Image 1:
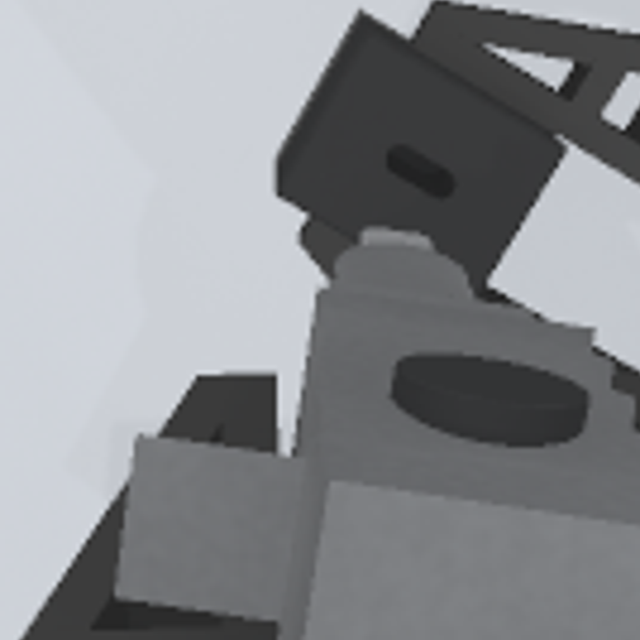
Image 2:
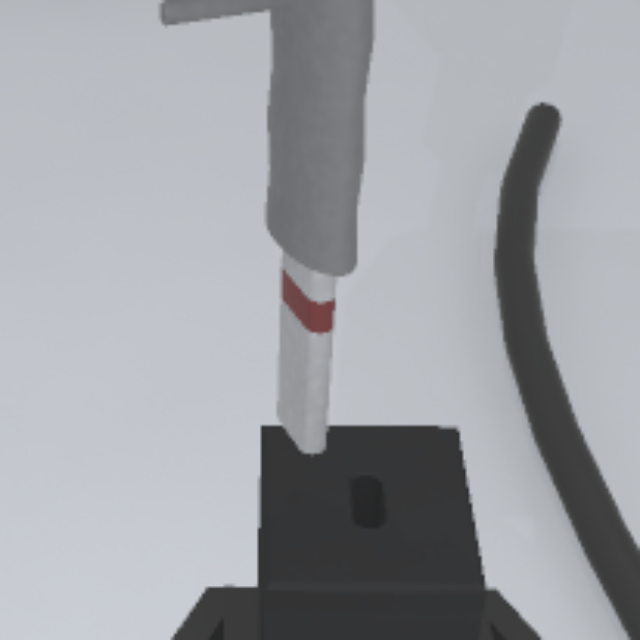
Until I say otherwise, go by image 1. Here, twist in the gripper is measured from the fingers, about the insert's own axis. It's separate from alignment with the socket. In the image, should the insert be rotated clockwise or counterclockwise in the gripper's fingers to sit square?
counterclockwise

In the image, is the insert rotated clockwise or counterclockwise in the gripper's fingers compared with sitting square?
clockwise

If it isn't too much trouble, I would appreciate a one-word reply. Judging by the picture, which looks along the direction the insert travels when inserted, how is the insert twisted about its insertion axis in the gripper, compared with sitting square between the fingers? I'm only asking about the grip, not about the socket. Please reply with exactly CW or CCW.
CW

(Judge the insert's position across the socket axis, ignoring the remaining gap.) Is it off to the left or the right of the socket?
left

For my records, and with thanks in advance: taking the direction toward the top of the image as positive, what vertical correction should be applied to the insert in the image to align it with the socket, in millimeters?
+4.5 mm

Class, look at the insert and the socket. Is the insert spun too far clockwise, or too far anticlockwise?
anticlockwise
